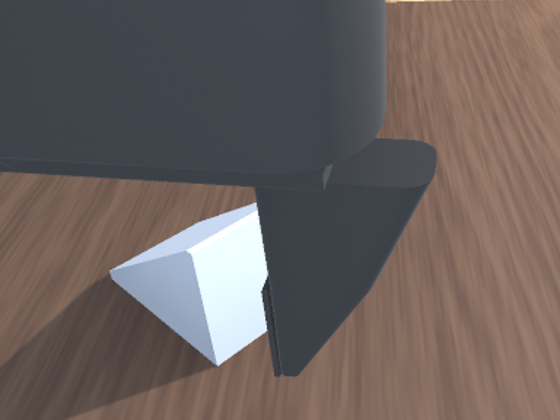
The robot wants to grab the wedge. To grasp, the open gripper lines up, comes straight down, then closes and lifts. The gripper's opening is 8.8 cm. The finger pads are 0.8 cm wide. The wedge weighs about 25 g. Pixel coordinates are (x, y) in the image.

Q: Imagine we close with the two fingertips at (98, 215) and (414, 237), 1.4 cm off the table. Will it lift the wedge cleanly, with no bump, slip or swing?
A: No.
